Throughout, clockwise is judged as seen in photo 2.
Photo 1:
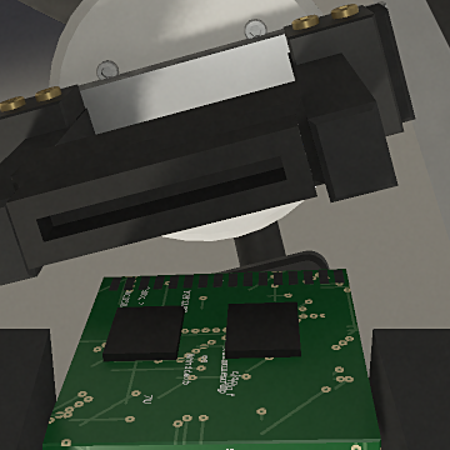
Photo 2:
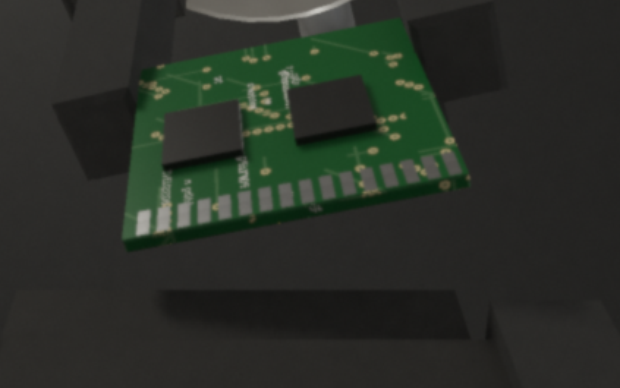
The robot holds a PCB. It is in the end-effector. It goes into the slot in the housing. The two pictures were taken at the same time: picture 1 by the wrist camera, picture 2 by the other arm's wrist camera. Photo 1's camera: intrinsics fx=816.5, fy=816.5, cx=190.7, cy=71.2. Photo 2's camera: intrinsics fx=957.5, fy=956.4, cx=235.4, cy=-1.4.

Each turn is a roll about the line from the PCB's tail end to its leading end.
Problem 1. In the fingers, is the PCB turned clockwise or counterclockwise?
clockwise
